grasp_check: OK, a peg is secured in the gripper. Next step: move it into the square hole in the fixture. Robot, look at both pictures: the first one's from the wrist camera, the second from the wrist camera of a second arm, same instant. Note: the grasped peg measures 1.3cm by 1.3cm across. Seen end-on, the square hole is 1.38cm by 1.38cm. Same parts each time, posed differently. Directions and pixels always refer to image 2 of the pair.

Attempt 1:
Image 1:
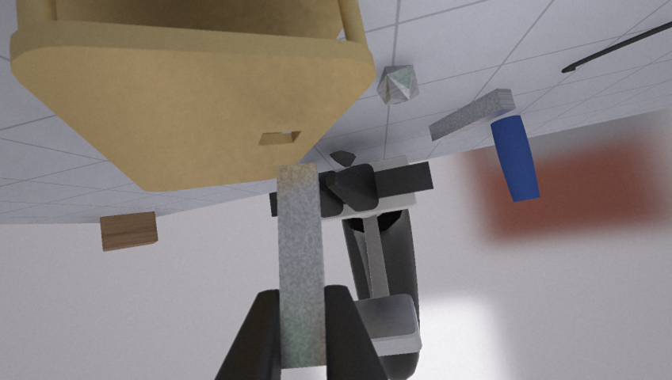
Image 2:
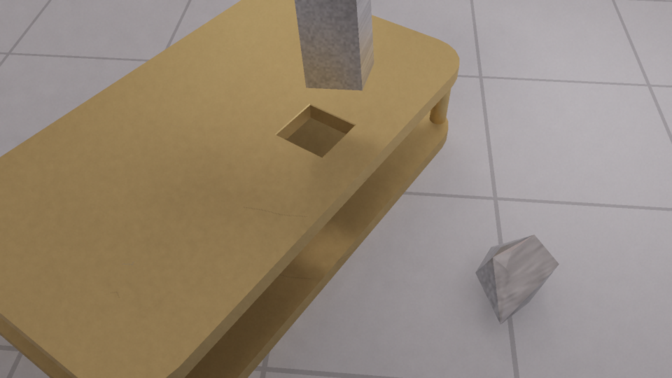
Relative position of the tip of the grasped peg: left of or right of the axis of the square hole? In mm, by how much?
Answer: 6 mm right

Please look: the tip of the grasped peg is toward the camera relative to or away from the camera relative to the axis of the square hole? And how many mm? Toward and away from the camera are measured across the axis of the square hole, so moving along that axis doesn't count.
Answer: 3 mm away

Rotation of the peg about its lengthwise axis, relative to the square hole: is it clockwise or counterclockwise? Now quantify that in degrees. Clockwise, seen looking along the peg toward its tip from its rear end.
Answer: 21° counterclockwise

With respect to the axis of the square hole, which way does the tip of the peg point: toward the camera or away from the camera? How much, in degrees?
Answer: 9° toward

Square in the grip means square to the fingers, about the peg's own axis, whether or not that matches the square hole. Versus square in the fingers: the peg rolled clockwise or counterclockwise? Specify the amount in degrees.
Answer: 0°
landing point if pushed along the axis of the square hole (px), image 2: (340, 121)
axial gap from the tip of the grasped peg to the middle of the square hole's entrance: 14 mm

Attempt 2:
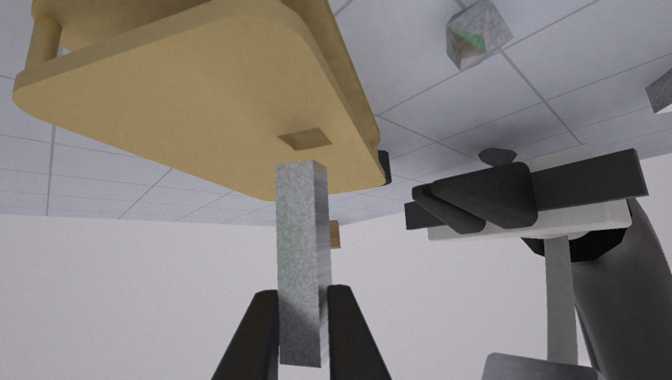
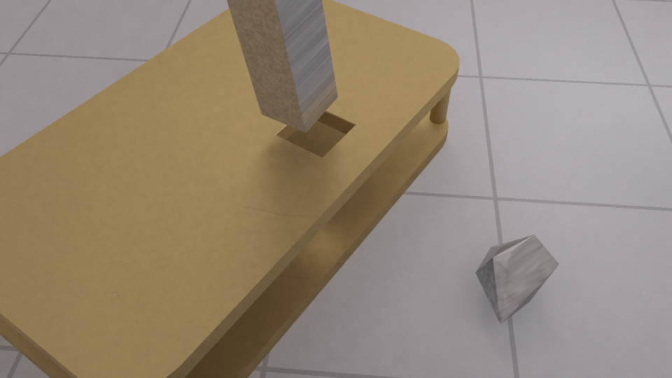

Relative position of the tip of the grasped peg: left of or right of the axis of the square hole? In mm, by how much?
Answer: 4 mm left

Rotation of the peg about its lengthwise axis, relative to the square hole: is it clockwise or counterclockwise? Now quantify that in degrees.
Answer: 1° counterclockwise

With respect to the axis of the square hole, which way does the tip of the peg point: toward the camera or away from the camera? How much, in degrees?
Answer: 3° away

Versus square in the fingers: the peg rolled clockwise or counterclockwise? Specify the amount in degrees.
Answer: 18° counterclockwise
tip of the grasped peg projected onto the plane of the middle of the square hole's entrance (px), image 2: (301, 129)
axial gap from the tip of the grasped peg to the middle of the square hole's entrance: 8 mm

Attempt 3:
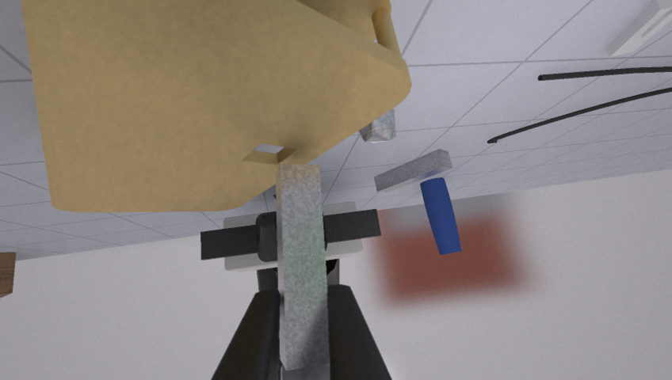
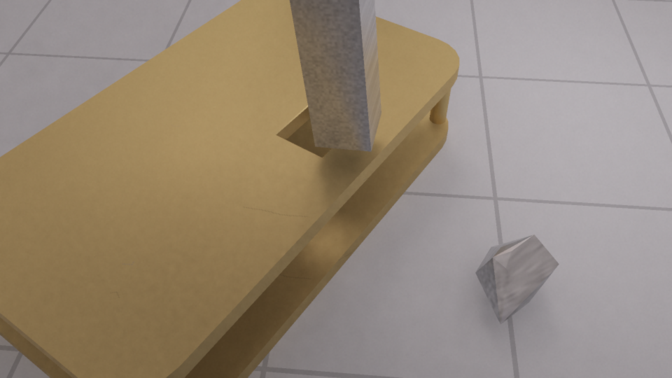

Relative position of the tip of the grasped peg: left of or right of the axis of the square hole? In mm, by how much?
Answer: 8 mm right

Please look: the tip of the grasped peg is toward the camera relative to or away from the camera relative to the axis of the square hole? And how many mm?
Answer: 5 mm toward

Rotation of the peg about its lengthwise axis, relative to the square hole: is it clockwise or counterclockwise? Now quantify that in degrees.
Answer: 22° counterclockwise

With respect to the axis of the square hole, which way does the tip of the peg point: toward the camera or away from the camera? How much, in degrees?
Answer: 0°

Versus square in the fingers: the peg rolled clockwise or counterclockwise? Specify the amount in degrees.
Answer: 18° clockwise
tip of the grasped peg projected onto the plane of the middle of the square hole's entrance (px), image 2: (348, 144)
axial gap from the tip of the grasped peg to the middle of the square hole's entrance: 5 mm
